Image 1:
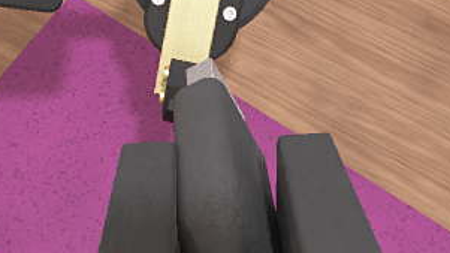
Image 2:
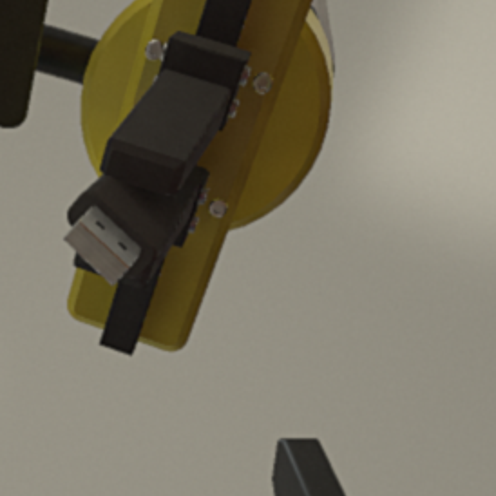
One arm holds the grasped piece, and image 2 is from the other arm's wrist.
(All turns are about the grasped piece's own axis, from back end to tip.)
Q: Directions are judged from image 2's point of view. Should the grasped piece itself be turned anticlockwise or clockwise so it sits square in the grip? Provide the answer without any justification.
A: Anticlockwise
